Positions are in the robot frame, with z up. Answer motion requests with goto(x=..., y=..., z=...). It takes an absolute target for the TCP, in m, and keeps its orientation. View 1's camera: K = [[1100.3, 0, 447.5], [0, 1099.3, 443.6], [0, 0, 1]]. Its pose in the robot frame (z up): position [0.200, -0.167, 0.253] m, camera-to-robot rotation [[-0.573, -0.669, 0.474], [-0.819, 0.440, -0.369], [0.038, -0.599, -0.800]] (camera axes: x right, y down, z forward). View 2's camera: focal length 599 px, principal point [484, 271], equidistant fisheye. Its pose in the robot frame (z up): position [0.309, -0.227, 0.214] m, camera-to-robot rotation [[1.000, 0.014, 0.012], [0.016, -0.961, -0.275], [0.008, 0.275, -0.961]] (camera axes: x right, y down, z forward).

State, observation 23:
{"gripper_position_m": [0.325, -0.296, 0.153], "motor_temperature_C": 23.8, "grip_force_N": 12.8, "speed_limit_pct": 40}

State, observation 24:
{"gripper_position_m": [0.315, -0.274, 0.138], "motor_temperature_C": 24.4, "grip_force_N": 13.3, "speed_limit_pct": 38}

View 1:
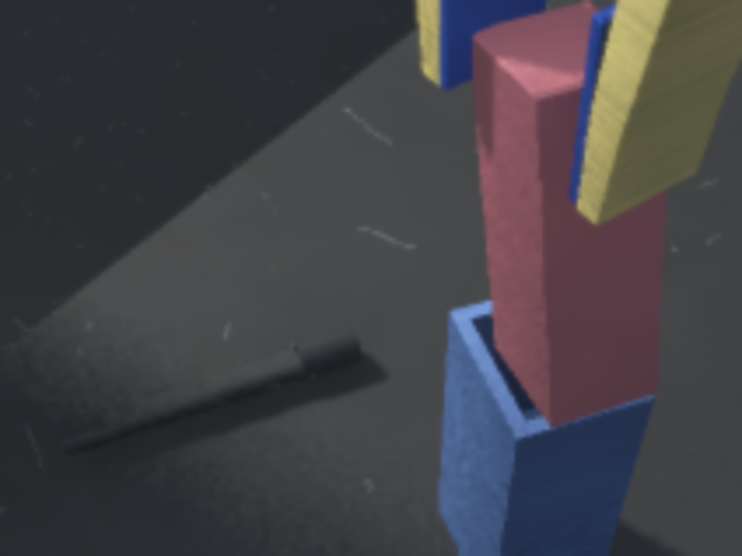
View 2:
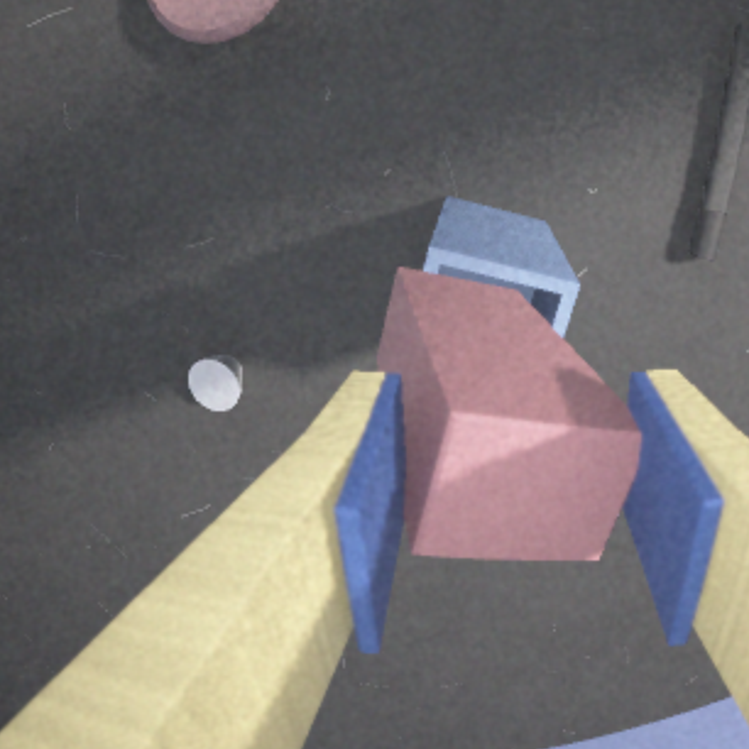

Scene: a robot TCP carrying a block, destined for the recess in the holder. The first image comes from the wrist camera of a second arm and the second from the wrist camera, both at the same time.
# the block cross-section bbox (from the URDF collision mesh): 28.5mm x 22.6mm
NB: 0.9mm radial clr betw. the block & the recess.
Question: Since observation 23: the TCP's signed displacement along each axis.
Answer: [-0.010, 0.022, -0.015]
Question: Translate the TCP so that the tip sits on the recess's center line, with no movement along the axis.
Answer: goto(x=0.325, y=-0.277, z=0.138)
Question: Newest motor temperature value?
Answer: 24.4 C
